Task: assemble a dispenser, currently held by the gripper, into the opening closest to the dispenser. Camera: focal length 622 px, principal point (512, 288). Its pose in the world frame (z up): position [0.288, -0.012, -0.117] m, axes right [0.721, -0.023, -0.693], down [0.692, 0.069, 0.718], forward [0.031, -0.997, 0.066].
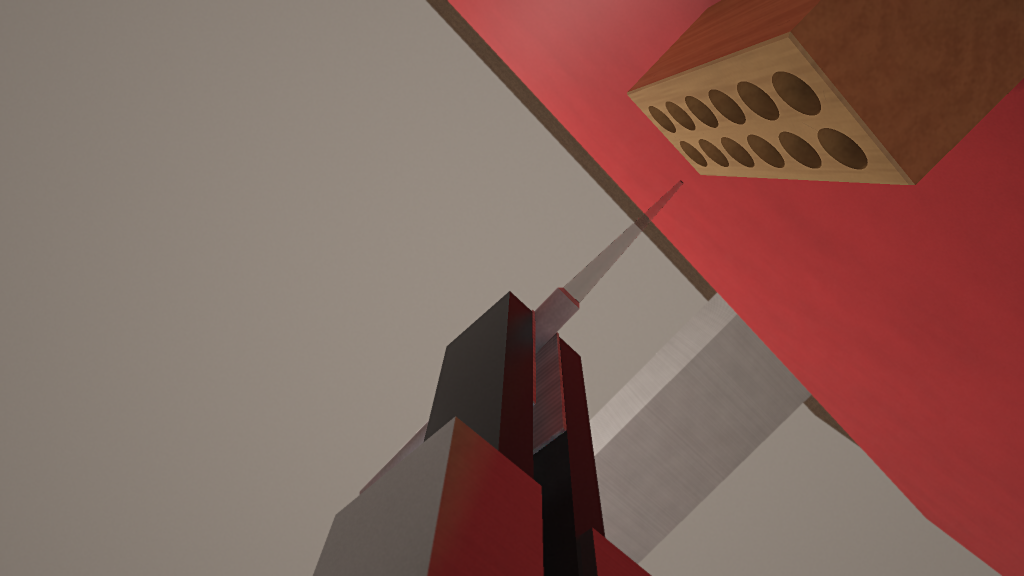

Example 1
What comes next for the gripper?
It's lined up and straight, so push it straight in.
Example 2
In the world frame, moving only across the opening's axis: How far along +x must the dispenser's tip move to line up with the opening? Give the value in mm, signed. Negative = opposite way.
-0.4
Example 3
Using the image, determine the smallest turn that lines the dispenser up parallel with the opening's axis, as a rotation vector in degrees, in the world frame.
[0, 0, 0]
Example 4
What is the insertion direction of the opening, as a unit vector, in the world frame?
[0.00, 0.00, -1.00]
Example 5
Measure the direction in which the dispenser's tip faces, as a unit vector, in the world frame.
[0.00, 0.00, -1.00]
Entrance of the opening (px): (757, 101)
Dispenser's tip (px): (681, 181)
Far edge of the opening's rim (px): (750, 108)
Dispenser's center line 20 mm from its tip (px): (623, 241)
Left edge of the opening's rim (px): (738, 83)
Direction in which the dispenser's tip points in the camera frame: [0.69, -0.72, -0.07]
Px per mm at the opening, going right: 4.2
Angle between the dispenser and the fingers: 74 degrees
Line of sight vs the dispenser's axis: 76 degrees
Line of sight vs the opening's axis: 68 degrees
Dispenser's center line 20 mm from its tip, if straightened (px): (623, 241)
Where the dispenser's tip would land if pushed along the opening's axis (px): (759, 101)
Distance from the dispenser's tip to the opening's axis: 0.8 mm
